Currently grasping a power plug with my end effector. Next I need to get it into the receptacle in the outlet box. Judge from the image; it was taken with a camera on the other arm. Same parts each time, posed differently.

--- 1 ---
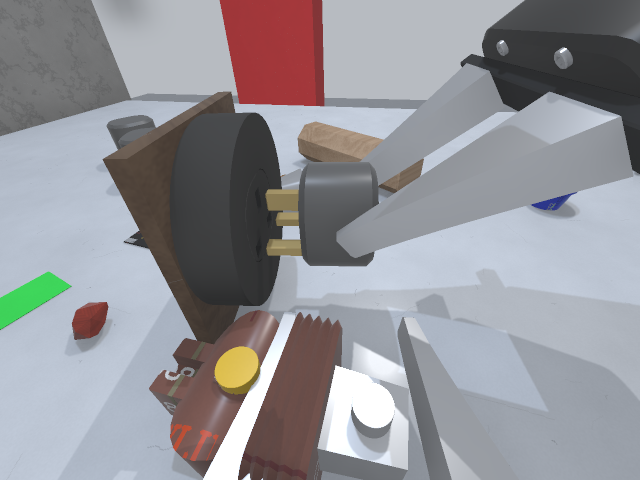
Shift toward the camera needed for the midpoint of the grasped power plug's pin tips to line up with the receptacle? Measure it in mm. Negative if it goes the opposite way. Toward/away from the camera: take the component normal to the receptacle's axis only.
0.0
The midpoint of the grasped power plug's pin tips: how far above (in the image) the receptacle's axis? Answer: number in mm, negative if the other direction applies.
0.0
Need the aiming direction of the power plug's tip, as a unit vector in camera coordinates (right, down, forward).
[-1.00, -0.01, 0.07]

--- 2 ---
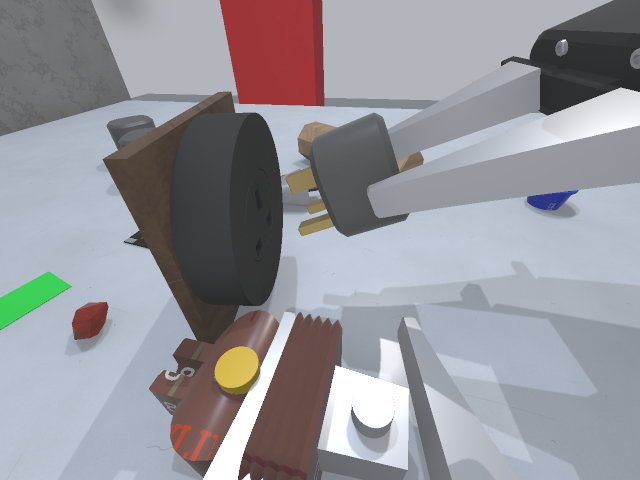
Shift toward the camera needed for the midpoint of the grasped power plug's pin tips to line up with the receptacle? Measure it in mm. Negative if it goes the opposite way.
3.4
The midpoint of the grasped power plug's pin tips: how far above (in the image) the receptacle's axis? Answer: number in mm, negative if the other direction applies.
6.6
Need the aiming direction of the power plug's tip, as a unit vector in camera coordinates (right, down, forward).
[-0.92, 0.27, 0.30]

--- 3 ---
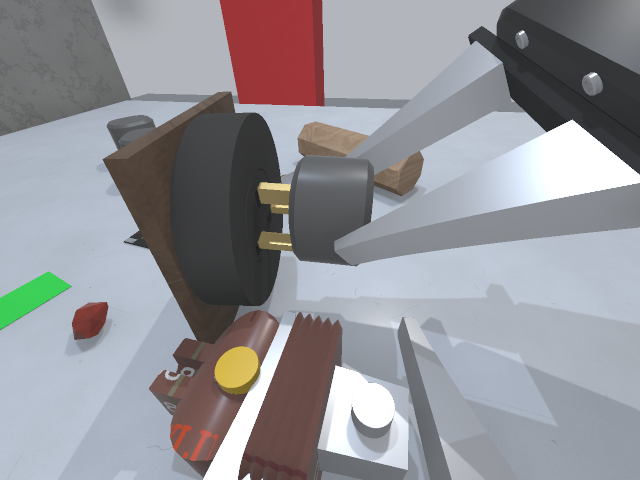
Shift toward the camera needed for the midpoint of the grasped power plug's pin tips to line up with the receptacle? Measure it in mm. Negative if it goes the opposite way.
-3.1
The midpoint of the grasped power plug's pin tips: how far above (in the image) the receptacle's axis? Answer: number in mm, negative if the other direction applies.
3.8
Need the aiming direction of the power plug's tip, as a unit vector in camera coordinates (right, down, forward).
[-0.99, -0.09, 0.09]

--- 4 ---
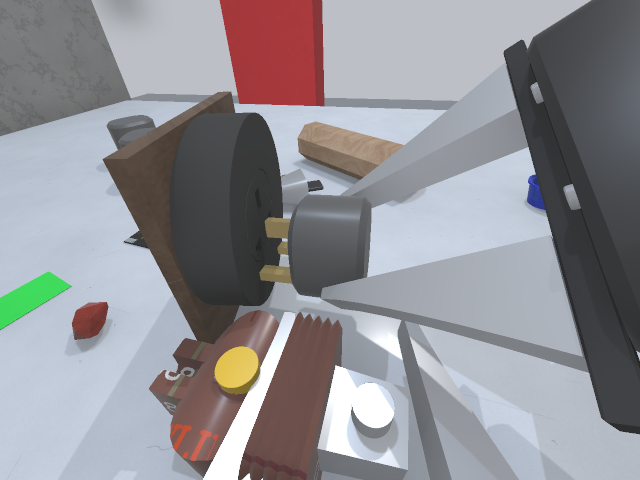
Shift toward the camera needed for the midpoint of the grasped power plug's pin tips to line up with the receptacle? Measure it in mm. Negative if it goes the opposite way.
4.5
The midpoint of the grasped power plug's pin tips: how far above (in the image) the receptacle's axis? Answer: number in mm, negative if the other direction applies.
-12.1
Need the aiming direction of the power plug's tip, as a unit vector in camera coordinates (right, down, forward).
[-0.97, -0.08, 0.22]

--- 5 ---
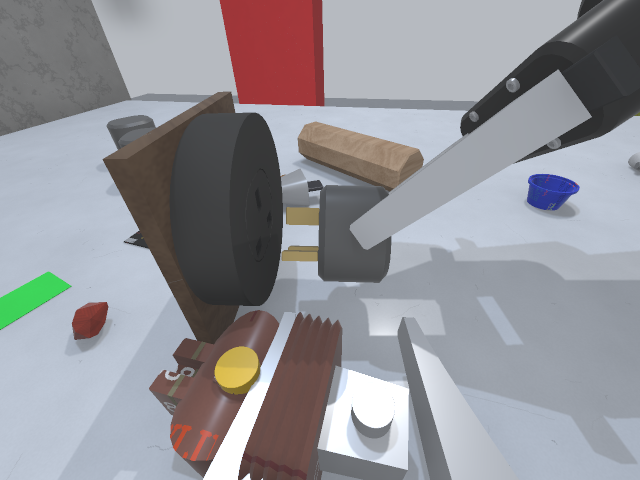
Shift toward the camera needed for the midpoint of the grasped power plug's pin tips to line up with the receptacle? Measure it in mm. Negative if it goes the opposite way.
6.4
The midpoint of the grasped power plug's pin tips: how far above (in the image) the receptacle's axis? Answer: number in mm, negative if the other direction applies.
-7.7
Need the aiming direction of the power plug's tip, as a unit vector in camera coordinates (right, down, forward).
[-1.00, -0.03, 0.02]

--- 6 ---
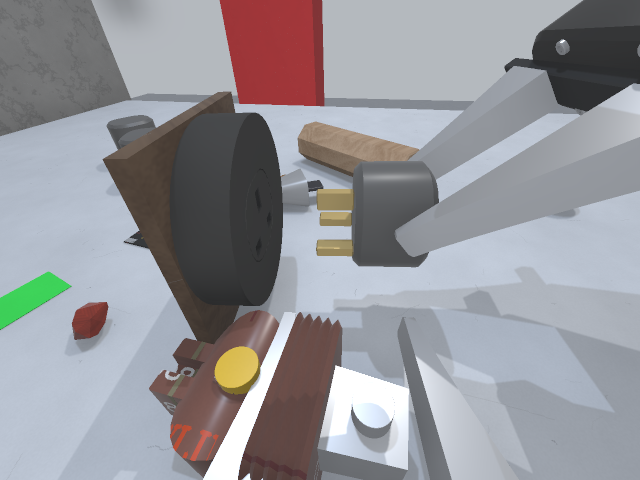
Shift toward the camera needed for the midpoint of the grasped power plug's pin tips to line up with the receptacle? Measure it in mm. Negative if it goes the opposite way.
-0.1
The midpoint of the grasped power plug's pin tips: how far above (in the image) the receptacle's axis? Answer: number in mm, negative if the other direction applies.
0.2
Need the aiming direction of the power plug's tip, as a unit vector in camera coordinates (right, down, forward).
[-1.00, -0.01, 0.07]

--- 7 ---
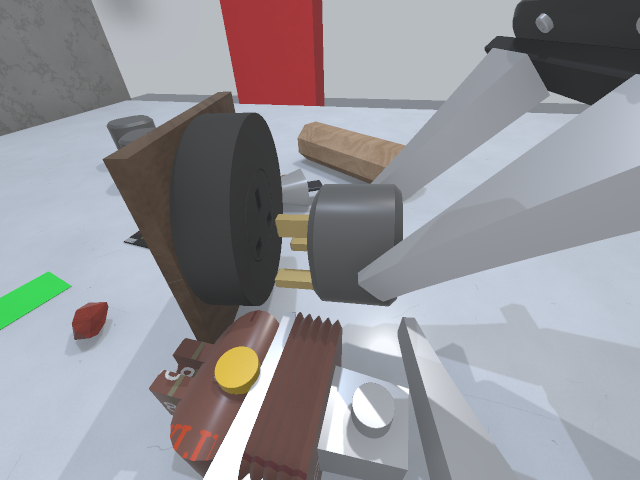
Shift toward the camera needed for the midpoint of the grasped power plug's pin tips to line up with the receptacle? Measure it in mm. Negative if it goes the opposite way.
-12.6
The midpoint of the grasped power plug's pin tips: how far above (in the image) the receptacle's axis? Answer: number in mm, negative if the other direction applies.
-10.9
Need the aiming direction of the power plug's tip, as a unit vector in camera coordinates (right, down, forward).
[-0.98, -0.04, 0.20]

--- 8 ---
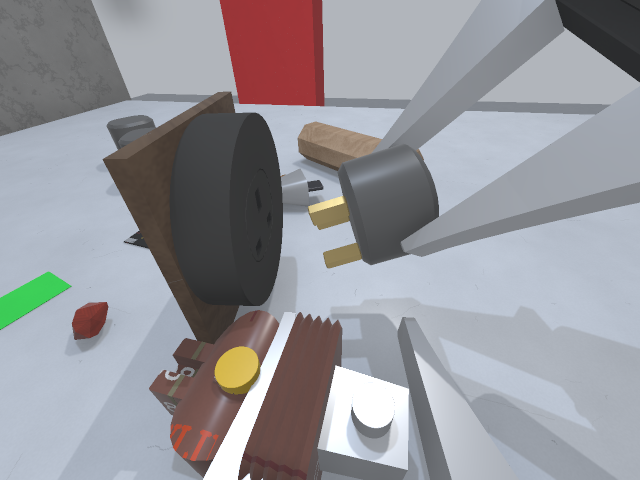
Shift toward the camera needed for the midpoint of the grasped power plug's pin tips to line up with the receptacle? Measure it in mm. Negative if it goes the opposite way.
-4.8
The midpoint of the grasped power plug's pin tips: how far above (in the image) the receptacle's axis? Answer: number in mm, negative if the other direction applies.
-5.5
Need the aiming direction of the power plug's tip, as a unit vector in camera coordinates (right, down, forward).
[-0.96, 0.28, 0.08]
